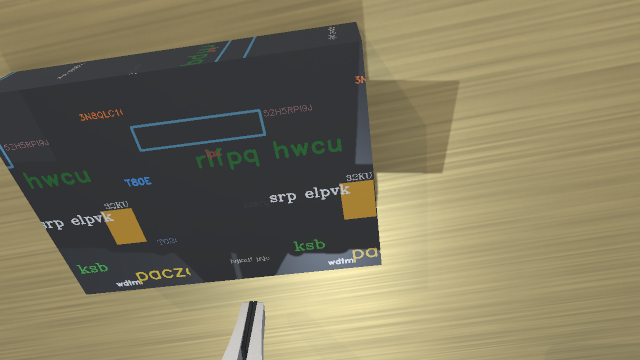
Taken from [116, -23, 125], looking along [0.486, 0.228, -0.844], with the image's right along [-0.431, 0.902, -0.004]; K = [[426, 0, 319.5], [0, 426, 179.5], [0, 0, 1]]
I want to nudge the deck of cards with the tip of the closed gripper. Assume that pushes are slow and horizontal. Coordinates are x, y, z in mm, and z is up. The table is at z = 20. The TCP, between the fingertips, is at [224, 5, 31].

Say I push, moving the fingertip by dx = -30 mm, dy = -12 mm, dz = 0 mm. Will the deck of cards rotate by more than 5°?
Yes
